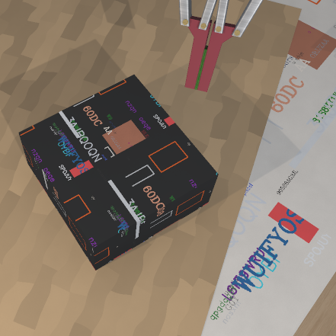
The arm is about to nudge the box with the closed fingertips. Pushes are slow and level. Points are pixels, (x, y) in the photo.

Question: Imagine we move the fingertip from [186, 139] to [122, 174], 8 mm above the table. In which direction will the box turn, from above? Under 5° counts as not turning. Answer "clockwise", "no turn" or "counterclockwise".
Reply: no turn
